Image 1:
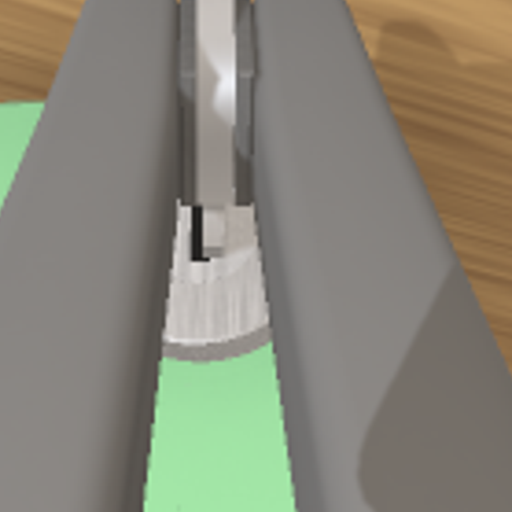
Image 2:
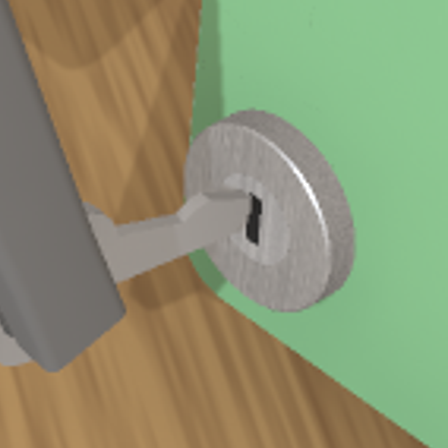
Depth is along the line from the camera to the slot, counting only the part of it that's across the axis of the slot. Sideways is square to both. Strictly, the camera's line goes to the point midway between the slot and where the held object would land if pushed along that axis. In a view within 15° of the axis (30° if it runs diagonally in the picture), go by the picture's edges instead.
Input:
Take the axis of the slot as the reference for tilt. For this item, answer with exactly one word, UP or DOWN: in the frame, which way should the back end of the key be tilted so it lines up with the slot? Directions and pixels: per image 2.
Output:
DOWN
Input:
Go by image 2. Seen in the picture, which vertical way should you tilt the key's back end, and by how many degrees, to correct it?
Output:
Down, 5°
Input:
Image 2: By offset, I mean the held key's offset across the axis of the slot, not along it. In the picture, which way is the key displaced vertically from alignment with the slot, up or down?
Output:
Up
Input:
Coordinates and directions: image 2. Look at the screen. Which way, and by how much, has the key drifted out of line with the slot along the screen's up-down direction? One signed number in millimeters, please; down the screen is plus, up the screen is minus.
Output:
-2.9 mm
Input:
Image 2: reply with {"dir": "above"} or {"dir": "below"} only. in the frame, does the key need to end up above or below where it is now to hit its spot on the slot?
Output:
{"dir": "below"}
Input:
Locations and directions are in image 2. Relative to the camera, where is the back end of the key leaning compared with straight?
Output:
Away from the camera
